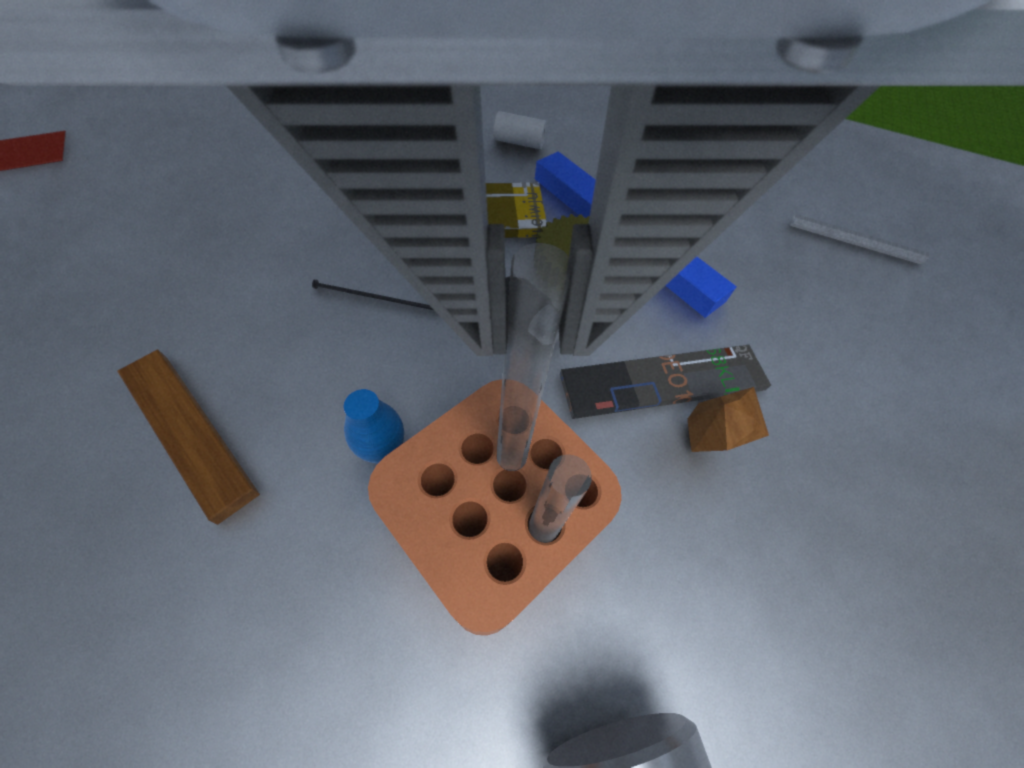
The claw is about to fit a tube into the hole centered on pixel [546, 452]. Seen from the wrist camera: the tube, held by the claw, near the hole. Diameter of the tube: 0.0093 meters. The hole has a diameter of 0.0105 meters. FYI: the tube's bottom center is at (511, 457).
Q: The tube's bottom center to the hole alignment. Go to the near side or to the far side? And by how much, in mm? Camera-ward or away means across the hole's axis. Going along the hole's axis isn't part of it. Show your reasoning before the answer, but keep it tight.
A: Bottom at (511, 457), hole at (546, 452)
Gap along the axis ≈ 7.2 mm
Pushed straight in, it lands at (510, 465)
Its miss has a component of 21.5 px to the near side
Scale that way ≈ 2.94 px/mm
Offset = 21.5 / 2.94 = 7.3 mm
Final answer: Far side, 7.3 mm
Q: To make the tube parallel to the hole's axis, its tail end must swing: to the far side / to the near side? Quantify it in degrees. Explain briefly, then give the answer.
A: If it were straight, the tube would be seen about 21° from end-on
It's seen about 21° from end-on
Its tail end leans 21 - 21 = 0°
Final answer: 0°
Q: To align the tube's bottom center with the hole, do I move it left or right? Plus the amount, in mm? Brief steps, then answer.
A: Bottom at (511, 457), hole at (546, 452)
Gap along the axis ≈ 7.2 mm
Pushed straight in, it lands at (510, 465)
Its miss has a component of 32.3 px left
Scale that way ≈ 3.12 px/mm
Offset = 32.3 / 3.12 = 10.4 mm
Final answer: Right, 10.4 mm
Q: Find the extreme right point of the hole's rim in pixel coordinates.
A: (562, 456)
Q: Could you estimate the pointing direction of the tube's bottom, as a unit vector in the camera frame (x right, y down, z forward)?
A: [-0.06, 0.51, 0.86]
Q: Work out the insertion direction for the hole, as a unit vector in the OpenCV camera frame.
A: [-0.06, 0.51, 0.86]
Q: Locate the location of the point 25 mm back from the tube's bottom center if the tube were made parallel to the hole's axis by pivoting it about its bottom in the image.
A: (517, 422)
